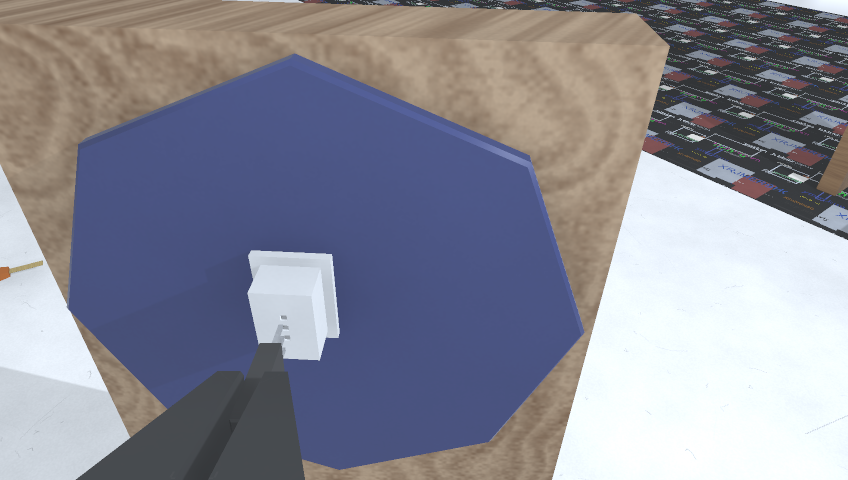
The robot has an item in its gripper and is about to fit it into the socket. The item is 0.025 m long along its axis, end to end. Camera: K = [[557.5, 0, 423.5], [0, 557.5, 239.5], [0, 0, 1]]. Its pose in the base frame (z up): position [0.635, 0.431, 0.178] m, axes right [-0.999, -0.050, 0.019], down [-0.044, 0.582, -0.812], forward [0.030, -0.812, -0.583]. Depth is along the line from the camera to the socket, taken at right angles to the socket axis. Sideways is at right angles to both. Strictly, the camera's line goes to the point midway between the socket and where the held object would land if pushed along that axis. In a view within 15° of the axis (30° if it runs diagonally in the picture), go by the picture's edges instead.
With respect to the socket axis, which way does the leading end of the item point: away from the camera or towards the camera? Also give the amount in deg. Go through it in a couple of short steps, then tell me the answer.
Leading end at [282, 337]
10 mm back along its center line: [269, 374]
If it were straight, that would be at [266, 381]
The difference has a component of 6.7 px towards the camera
At about 3.9 px/mm, that's 6.7 / 3.9 = 1.7 mm
Its rear end leans asin(1.7 / 10) = 10° that way, so its leading end points away from the camera
Final answer: away, 10°
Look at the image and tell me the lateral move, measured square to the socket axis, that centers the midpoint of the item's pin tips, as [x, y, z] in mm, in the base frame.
[0.0, 0.0, 0.1]
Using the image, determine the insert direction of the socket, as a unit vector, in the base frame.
[0.00, -1.00, 0.00]
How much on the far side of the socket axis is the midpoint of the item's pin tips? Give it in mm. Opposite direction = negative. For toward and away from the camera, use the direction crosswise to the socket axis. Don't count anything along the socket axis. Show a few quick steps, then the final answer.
Leading end at [282, 337], socket at [285, 328]
Gap along the axis ≈ 2.3 mm
Pushed straight in, it lands at [285, 328]
Its miss has a component of 0.3 px away from the camera
Scale that way ≈ 3.79 px/mm
Offset = 0.3 / 3.79 = 0.1 mm
Final answer: 0.1
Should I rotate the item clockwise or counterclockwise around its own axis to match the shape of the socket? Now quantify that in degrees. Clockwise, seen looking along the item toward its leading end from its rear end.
0°
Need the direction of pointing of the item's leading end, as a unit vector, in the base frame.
[0.06, -0.99, -0.16]
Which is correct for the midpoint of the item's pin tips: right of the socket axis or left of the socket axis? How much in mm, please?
right, 0.1 mm
